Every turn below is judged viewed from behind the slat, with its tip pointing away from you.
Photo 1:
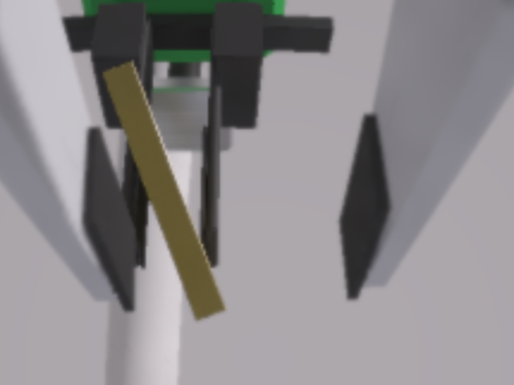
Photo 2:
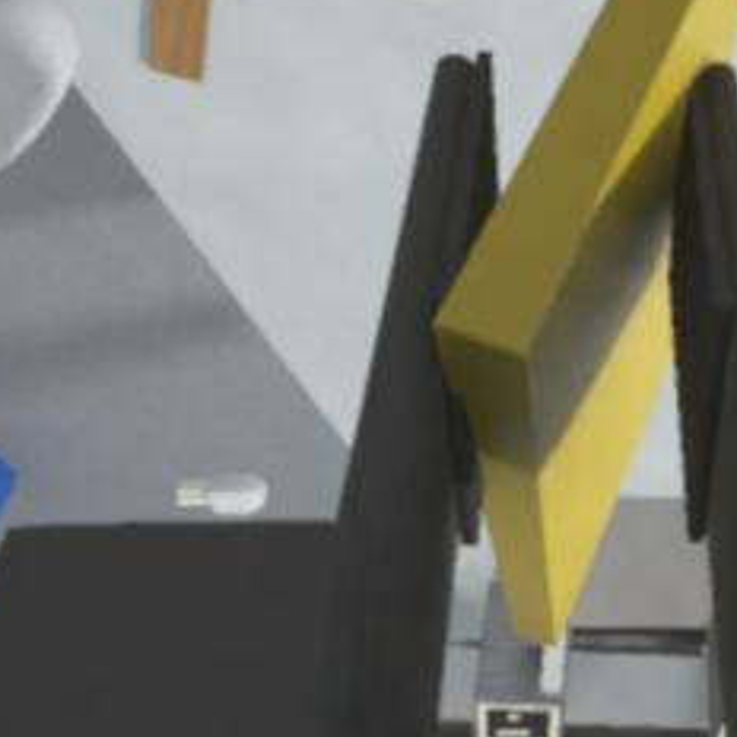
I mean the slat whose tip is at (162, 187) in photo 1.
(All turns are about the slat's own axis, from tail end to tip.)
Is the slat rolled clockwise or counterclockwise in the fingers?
clockwise
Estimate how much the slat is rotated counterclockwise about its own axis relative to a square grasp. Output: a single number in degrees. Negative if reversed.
-21
